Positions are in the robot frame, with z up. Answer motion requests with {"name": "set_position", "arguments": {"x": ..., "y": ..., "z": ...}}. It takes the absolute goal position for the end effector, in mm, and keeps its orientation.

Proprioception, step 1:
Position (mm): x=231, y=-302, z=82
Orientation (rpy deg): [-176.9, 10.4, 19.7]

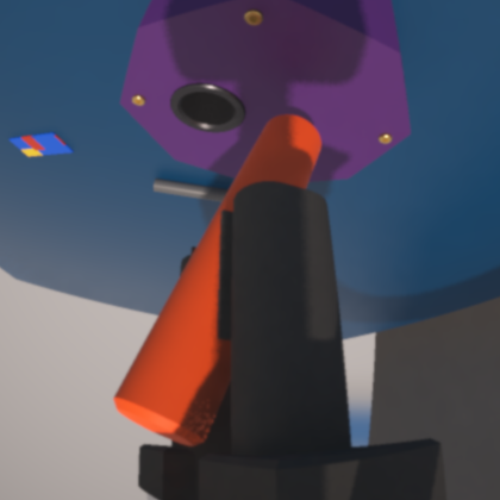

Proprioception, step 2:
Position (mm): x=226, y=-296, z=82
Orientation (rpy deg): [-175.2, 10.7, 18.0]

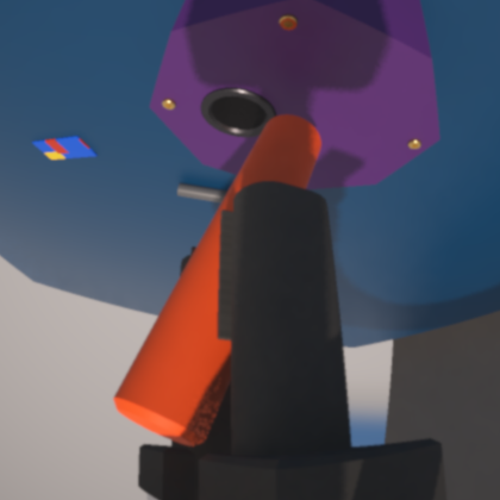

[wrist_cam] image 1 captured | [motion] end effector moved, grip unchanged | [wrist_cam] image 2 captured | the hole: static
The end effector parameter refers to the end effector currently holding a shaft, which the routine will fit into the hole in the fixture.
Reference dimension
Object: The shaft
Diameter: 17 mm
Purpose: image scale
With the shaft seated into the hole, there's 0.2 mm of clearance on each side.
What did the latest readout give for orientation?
[-175.2, 10.7, 18.0]
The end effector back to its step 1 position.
{"name": "set_position", "arguments": {"x": 231, "y": -302, "z": 82}}
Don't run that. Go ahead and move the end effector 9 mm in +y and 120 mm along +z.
{"name": "set_position", "arguments": {"x": 226, "y": -287, "z": 202}}
